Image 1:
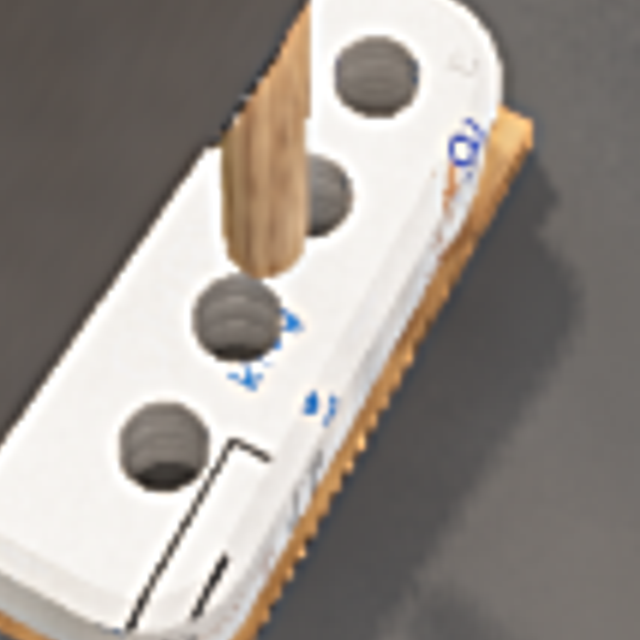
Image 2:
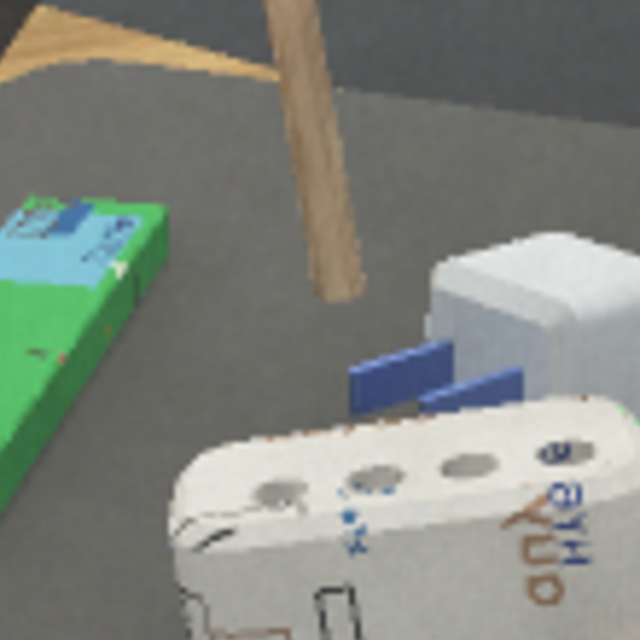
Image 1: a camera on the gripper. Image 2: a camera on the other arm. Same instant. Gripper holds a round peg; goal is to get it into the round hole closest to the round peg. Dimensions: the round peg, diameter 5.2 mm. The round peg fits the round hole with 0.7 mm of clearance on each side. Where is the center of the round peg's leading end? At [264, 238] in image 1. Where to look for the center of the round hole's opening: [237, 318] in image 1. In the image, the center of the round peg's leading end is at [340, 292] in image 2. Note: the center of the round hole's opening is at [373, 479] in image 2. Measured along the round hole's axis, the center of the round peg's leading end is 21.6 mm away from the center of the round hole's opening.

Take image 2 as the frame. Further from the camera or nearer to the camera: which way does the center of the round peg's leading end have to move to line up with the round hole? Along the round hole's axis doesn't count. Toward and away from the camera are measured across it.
further
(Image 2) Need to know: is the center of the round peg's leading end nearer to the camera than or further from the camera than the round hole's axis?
nearer
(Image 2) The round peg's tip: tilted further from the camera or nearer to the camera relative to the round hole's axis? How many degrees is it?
nearer, 1°
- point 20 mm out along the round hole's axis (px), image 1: [239, 232]
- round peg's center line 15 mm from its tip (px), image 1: [263, 159]
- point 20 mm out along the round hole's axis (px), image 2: [342, 300]
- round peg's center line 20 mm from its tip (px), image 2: [308, 107]
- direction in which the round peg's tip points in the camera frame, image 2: [0.18, 0.98, 0.11]
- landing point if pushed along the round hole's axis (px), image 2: [373, 486]
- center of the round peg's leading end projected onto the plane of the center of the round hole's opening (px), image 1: [260, 331]
